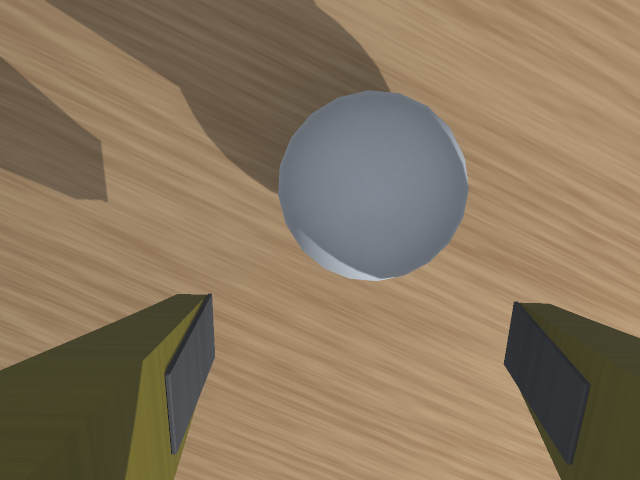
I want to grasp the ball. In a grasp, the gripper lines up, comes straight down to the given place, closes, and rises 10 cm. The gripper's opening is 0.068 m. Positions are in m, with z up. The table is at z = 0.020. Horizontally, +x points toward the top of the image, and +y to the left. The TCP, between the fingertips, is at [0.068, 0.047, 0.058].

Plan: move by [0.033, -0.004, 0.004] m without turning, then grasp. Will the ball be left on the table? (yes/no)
yes
